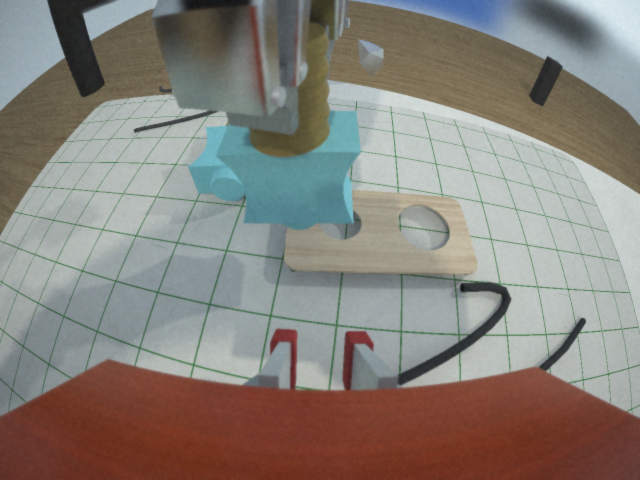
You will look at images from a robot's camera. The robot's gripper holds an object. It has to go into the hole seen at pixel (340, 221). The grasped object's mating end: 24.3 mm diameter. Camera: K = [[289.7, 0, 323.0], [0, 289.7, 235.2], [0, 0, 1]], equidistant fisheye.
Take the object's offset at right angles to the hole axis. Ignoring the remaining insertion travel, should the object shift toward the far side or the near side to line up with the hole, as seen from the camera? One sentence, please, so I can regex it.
It should shift toward the far side.
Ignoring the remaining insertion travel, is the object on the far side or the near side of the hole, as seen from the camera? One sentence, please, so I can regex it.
It is on the near side.
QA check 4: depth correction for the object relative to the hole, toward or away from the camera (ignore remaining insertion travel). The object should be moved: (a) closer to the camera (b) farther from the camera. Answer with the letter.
b
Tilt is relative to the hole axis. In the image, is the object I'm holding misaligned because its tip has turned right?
Yes
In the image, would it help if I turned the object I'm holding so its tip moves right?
No
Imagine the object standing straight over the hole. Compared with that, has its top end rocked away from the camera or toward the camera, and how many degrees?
Toward the camera, 2 degrees.
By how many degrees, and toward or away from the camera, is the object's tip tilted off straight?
2 degrees, away from the camera.
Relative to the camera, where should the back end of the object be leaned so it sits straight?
Away from the camera
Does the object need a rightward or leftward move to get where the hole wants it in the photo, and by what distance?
Rightward, 23.7 mm
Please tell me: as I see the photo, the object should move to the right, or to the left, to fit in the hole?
To the right
